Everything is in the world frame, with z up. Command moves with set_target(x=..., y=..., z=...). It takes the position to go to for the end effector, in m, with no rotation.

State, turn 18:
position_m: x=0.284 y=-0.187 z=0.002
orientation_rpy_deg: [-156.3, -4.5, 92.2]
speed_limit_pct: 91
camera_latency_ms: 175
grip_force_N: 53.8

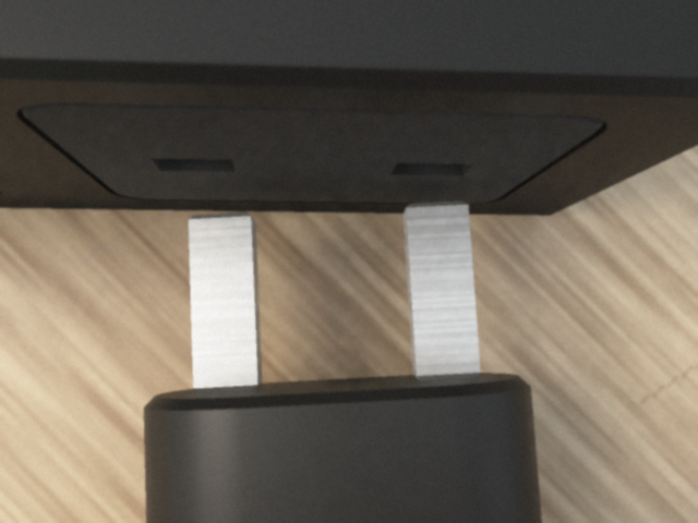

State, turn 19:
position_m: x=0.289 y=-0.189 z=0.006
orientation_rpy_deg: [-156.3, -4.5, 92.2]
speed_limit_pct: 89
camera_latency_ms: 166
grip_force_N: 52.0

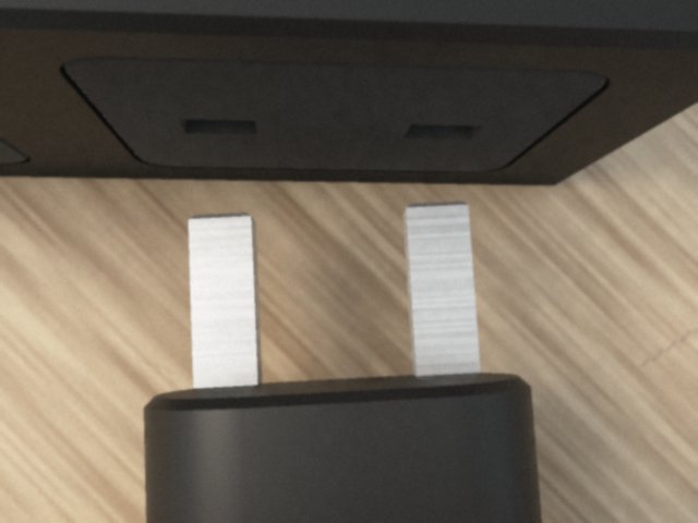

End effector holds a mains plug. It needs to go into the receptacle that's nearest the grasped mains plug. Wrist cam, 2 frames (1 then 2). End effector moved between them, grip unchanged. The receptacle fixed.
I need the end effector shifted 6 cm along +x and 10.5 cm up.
set_target(x=0.349, y=-0.189, z=0.111)
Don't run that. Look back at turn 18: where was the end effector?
x=0.284 y=-0.187 z=0.002
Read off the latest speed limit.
89%
